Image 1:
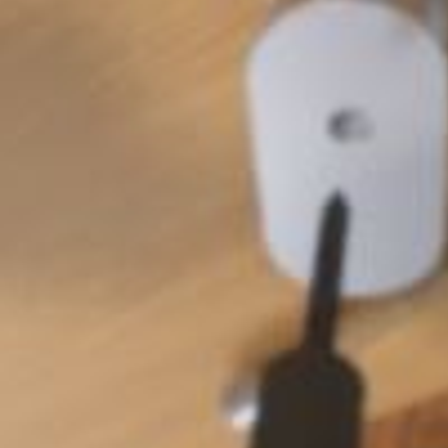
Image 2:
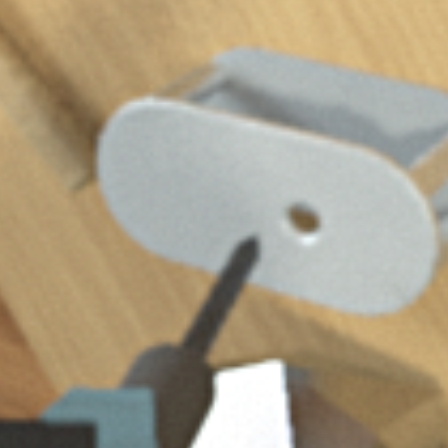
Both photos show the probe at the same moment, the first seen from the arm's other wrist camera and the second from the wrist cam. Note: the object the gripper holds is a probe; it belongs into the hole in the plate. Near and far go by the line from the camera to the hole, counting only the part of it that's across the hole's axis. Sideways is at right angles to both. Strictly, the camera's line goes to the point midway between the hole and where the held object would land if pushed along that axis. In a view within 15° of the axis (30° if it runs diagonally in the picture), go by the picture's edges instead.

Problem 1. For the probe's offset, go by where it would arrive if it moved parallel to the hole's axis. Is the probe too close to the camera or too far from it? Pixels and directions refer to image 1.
Too far

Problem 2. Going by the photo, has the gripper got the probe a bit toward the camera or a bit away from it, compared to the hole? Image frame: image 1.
A bit away from the camera, 2.0 mm.

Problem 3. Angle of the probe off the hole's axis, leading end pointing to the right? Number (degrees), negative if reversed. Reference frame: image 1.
2.1

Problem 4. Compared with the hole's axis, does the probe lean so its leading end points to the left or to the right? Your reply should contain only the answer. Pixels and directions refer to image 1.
right

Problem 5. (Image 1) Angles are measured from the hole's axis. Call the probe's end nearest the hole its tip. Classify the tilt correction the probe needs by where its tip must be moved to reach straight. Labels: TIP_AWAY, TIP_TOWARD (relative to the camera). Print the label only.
TIP_TOWARD

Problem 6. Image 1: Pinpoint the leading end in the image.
(338, 188)

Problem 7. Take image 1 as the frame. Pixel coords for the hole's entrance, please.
(351, 127)

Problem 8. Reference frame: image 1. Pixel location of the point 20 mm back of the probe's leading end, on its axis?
(326, 280)

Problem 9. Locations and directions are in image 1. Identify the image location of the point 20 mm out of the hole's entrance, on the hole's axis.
(345, 245)

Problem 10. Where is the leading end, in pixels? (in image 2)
(256, 235)

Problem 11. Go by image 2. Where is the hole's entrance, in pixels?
(301, 221)

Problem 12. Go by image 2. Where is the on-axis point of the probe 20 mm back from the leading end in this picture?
(218, 305)

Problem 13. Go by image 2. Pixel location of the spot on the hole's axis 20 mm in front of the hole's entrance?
(226, 280)

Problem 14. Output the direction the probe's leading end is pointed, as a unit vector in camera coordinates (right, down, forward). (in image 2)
[0.19, -0.38, 0.90]

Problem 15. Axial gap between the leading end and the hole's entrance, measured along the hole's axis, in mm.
9.1 mm

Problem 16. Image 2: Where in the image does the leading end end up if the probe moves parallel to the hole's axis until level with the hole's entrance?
(289, 209)

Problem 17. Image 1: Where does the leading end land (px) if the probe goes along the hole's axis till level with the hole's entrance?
(342, 138)

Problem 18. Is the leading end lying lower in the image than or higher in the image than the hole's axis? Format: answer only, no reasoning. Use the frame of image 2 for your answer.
higher
